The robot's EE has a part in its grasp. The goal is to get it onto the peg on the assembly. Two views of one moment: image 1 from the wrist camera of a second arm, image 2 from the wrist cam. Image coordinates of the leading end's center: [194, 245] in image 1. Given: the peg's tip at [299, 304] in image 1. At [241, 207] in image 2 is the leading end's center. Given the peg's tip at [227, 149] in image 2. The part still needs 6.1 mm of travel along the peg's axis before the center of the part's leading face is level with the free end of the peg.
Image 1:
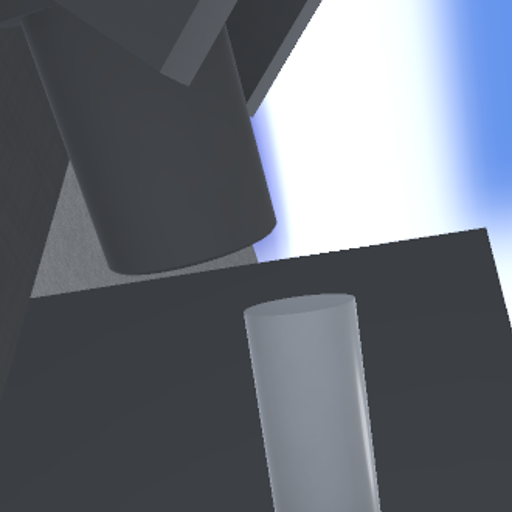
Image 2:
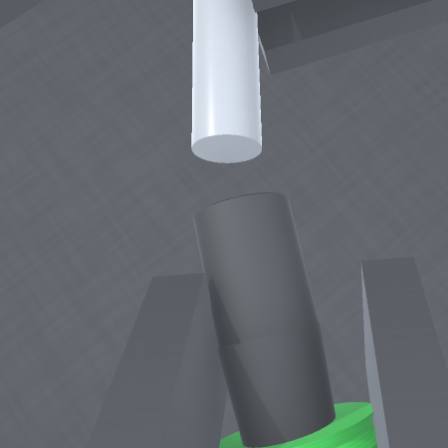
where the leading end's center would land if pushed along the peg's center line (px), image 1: [206, 315]
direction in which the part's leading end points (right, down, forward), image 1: [0.21, 0.88, 0.42]

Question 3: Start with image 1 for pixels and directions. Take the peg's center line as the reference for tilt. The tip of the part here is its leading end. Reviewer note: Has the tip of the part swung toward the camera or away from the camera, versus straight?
The tip has swung 9° away from the camera.

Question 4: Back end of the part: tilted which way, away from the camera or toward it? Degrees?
Toward the camera, 9°
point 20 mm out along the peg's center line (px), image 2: [229, 292]
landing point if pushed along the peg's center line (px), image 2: [240, 170]
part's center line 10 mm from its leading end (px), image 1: [157, 126]
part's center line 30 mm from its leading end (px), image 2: [286, 411]
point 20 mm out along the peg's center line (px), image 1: [265, 60]

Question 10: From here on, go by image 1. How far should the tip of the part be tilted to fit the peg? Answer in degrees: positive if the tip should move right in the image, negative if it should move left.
-7°

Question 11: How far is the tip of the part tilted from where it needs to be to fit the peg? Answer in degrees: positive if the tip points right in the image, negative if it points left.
+7°
